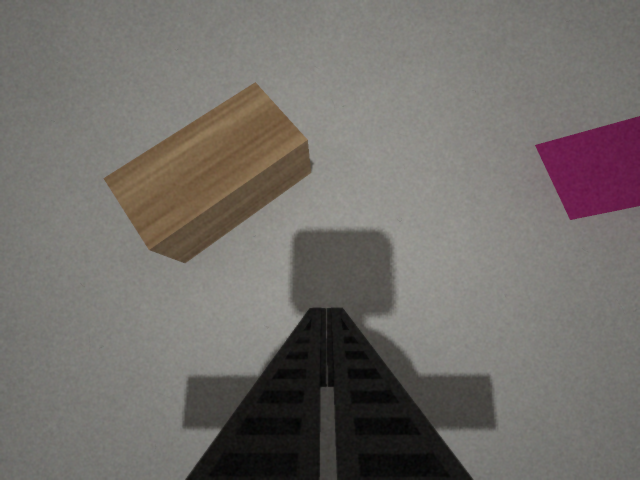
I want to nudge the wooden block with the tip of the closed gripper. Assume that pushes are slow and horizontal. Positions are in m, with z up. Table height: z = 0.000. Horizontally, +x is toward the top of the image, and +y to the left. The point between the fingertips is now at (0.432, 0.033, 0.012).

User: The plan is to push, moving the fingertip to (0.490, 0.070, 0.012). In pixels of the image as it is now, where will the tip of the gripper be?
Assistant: (238, 170)

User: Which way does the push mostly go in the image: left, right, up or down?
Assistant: up

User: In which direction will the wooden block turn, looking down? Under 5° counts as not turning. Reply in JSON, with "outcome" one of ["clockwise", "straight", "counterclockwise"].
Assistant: {"outcome": "counterclockwise"}

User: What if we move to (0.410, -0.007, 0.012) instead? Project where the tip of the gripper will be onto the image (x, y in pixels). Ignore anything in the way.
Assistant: (441, 377)

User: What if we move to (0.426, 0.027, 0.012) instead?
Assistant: (343, 328)
